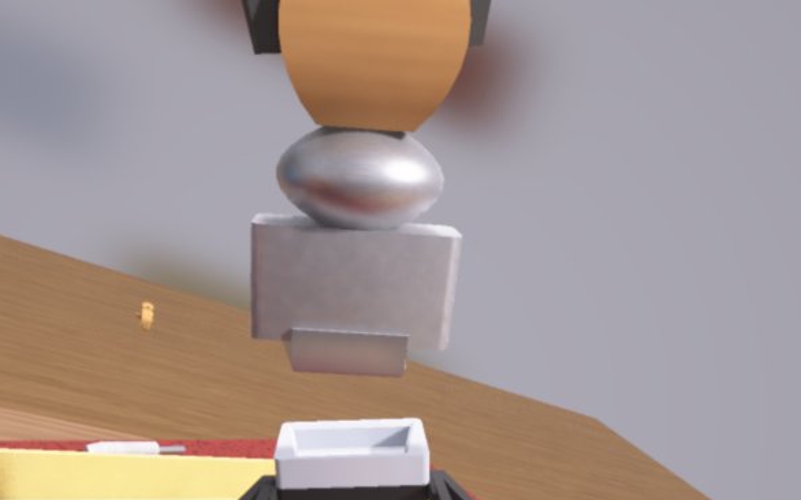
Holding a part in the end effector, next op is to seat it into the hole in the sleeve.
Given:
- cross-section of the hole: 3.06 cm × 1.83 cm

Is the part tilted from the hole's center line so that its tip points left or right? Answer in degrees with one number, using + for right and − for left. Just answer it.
-6
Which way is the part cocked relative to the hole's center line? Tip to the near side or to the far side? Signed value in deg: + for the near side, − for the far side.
-3
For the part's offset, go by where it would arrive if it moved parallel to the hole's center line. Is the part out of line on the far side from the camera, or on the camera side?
On the camera side, 6.6 mm.
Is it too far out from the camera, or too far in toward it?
Too far in toward the camera, 6.6 mm.
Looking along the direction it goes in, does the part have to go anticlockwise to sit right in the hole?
No
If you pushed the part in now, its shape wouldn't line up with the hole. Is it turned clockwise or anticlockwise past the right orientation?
It's turned anticlockwise past it.
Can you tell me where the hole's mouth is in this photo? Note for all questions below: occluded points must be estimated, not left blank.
[351, 437]
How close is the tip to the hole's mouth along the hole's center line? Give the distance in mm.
21.5 mm
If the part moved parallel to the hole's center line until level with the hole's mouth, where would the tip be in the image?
[349, 448]
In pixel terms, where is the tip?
[346, 361]
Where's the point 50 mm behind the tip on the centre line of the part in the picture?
[363, 124]
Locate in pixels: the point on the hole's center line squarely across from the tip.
[348, 353]
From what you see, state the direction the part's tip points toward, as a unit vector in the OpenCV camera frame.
[-0.07, 0.92, 0.39]
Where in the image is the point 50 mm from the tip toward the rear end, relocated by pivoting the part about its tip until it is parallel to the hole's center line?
[337, 124]
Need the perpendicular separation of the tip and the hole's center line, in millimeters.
6.6 mm
